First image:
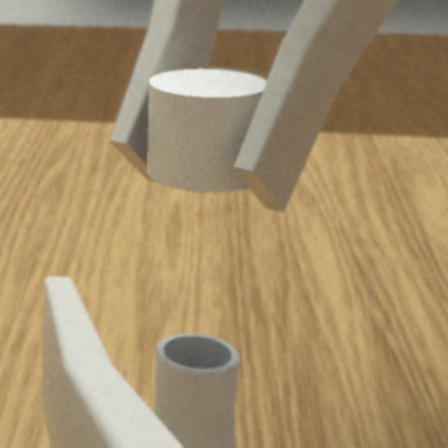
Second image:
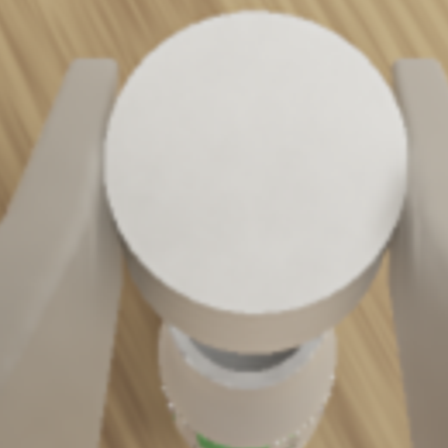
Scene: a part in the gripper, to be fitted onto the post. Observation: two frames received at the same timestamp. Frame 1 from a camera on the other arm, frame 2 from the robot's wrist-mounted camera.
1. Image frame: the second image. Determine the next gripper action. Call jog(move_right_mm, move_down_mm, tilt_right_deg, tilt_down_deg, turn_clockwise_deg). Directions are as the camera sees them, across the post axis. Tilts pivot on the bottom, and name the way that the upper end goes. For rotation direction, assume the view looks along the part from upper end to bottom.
jog(-0.4, 0.3, 0, 0, 0)
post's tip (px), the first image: (197, 351)
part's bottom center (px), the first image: (204, 173)
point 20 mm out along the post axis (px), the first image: (201, 267)
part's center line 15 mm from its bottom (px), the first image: (207, 104)
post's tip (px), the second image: (248, 302)
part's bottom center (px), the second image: (253, 214)
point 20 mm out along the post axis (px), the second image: (248, 265)
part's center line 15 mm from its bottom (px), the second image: (255, 171)
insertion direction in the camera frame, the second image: [-0.01, 0.43, 0.90]
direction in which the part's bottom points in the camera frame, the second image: [-0.01, 0.43, 0.90]
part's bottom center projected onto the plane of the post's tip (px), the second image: (251, 298)
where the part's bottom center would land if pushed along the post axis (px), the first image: (194, 351)
